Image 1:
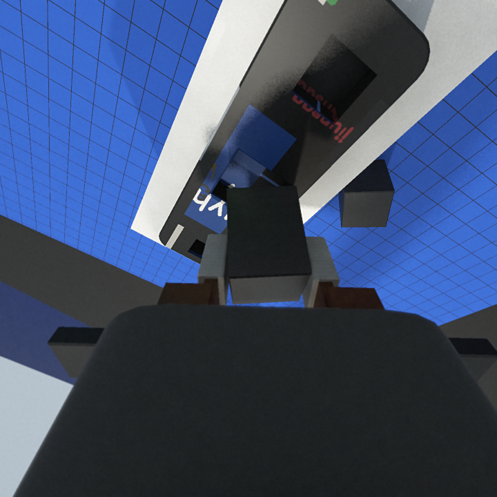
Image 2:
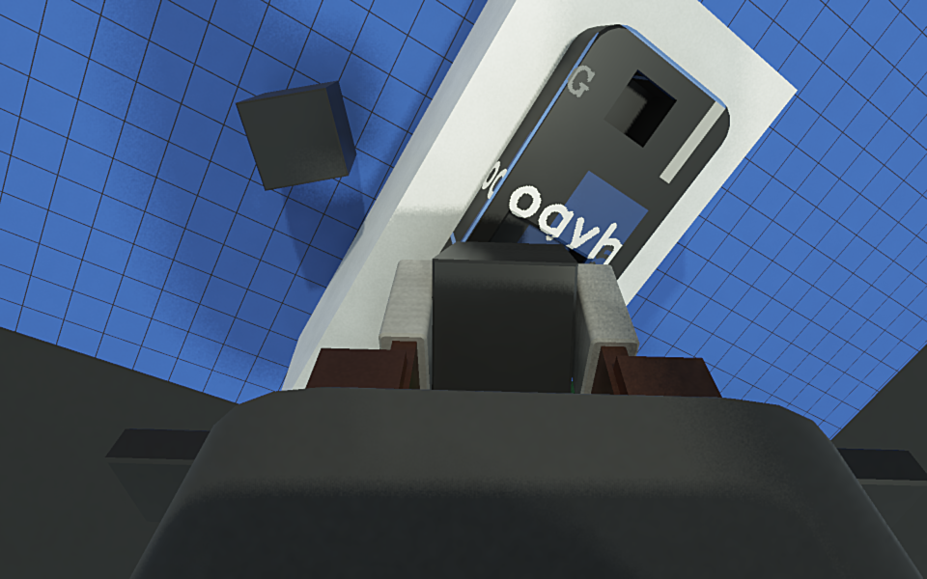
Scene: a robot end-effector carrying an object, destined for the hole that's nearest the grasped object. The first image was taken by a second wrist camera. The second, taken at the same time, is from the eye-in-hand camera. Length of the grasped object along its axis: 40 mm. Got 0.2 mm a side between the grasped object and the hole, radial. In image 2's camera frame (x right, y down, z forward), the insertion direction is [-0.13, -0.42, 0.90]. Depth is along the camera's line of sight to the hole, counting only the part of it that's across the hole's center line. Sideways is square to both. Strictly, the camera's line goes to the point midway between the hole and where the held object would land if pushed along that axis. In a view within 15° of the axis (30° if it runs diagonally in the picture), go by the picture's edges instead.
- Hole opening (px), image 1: x=249, y=190
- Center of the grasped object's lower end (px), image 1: x=260, y=207
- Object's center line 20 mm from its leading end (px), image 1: x=263, y=245
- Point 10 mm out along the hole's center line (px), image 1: x=245, y=202
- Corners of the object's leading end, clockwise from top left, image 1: x=228, y=188, x=294, y=185, x=286, y=223, x=231, y=225
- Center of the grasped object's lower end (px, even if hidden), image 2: x=507, y=294
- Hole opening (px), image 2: x=523, y=277
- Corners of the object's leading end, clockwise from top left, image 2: x=459, y=243, x=559, y=246, x=554, y=343, x=457, y=339
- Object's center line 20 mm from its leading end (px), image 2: x=505, y=309
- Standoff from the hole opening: 12 mm
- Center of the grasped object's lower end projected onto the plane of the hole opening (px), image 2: x=499, y=277
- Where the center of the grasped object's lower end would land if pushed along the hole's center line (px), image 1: x=263, y=193
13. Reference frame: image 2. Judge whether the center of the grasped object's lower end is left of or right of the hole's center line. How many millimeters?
6 mm left
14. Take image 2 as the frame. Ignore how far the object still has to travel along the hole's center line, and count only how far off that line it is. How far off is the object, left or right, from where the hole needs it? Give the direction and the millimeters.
6 mm left
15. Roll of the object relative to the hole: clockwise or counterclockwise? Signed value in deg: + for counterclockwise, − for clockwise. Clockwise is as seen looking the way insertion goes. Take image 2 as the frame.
31
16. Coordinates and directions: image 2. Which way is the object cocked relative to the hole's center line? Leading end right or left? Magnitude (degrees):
5° right
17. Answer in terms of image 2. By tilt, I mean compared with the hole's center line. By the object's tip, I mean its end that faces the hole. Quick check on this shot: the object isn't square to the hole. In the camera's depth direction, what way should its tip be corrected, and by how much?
Toward the camera, 19°
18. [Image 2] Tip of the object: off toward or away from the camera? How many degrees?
Away, 19°
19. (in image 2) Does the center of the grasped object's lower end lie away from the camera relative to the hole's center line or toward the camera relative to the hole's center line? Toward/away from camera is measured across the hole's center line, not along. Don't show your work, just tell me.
Toward
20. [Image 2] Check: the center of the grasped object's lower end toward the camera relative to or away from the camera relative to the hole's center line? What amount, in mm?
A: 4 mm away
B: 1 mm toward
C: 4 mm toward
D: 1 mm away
C
